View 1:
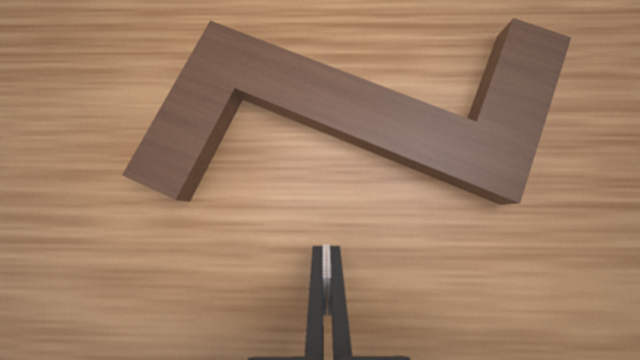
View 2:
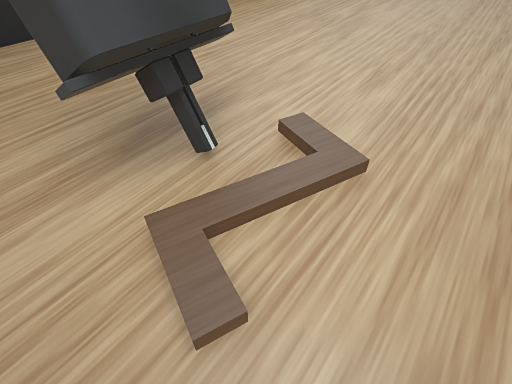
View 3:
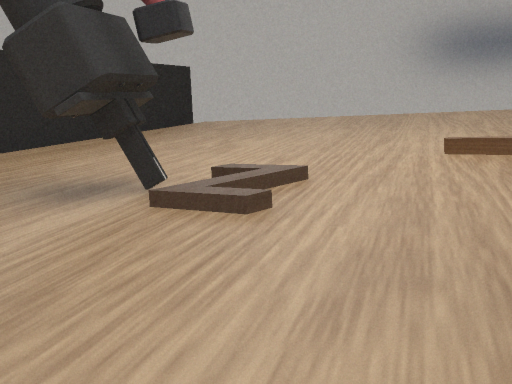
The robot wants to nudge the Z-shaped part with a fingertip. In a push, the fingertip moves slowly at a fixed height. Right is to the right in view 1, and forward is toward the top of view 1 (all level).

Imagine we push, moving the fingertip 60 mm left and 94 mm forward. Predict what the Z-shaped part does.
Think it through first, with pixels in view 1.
The push goes from (326, 261) to (196, 51).
In view 1, it goes mostly up.
The center of mass is at (351, 110).
The push's line passes left of the center of mass.
Pushing up, left of the center of mass, turns it clockwise.
Answer: It slides, and turns clockwise by about 15° (seen from above).
